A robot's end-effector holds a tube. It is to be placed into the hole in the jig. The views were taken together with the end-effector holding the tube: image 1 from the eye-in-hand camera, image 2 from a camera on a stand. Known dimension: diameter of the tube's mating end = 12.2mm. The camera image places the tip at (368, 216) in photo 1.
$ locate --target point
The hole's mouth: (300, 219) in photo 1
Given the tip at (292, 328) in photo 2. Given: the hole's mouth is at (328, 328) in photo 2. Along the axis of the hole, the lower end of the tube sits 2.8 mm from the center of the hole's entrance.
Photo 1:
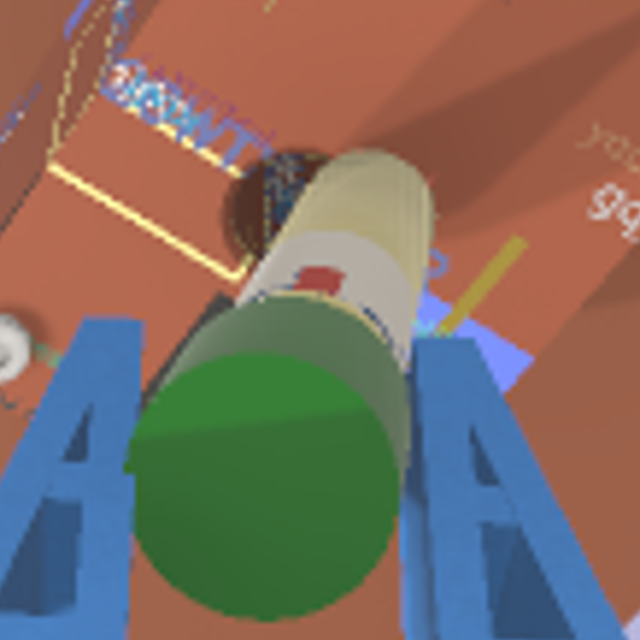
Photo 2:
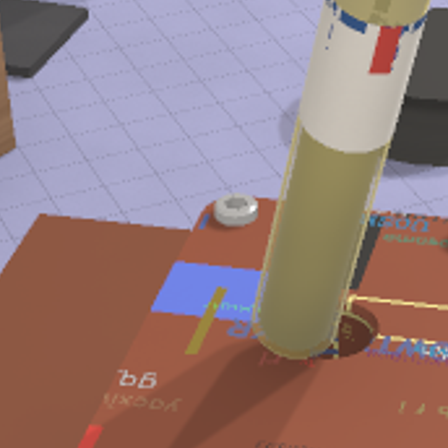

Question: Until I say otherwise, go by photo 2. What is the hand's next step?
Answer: Swing the tube's tail end 11° left and 14° farther from the camera, pivoting on its tip. Shift the tube 5.1 mm right and 3.6 mm farther from the camera. Then slide it straight in.
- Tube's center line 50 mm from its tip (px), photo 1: (317, 344)
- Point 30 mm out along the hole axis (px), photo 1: (301, 390)
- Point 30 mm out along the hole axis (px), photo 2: (323, 148)
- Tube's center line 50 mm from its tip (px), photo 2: (360, 65)
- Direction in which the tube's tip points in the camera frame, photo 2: [-0.23, 0.64, 0.74]
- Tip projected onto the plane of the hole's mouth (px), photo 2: (293, 344)
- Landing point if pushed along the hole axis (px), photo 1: (367, 203)

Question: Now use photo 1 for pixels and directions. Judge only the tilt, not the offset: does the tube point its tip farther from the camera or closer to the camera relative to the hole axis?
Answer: Farther

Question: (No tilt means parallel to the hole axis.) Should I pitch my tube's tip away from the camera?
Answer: No.
